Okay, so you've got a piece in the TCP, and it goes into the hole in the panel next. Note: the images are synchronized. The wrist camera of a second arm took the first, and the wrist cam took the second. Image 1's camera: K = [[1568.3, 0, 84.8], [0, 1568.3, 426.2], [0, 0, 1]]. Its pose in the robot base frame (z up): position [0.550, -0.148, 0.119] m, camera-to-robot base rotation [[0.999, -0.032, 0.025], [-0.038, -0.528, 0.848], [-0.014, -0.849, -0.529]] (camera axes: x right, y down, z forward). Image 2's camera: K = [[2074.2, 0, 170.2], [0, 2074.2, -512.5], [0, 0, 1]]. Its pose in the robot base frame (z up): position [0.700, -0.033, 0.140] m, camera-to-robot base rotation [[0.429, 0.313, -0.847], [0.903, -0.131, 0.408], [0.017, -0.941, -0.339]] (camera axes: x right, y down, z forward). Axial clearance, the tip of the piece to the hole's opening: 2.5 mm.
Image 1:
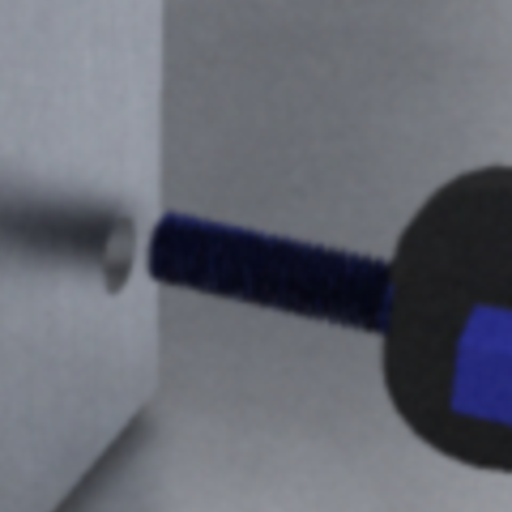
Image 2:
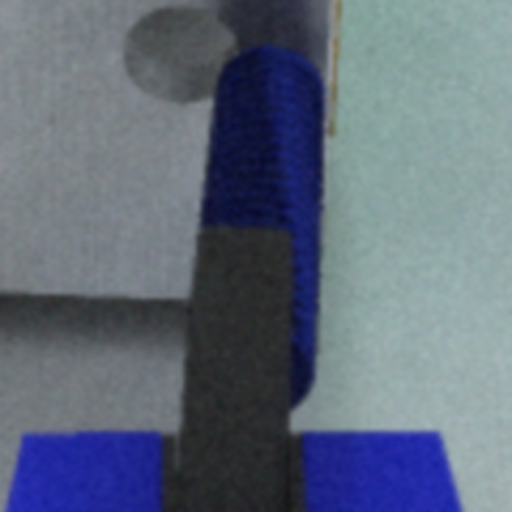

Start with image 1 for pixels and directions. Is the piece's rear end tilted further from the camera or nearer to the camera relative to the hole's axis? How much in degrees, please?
2.2 degrees nearer

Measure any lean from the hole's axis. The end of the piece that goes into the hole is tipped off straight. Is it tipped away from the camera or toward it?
away

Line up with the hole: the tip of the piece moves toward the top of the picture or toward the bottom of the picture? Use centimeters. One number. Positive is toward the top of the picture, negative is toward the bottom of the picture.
-0.24

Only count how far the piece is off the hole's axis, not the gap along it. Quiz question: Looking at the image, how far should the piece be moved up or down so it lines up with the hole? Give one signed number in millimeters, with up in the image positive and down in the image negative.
-2.4 mm

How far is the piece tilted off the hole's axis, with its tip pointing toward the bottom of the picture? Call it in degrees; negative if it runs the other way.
-2.3

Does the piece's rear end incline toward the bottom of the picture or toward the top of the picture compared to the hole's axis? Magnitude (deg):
2.3 degrees down

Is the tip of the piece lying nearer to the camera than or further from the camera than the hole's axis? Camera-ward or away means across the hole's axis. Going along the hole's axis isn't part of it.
further

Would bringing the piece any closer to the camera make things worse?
No
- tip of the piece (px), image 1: [161, 245]
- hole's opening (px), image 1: [119, 256]
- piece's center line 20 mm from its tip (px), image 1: [301, 278]
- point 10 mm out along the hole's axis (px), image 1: [191, 270]
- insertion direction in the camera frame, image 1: [-0.90, -0.22, 0.37]
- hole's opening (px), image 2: [180, 55]
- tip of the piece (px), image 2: [270, 89]
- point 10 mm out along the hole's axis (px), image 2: [176, 125]
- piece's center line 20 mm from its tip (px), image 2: [258, 247]
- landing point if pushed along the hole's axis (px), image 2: [270, 72]
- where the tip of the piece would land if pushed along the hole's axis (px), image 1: [144, 242]

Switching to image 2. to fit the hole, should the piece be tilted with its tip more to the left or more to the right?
left

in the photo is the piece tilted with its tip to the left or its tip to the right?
right

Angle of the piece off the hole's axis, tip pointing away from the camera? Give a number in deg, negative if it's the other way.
-1.0
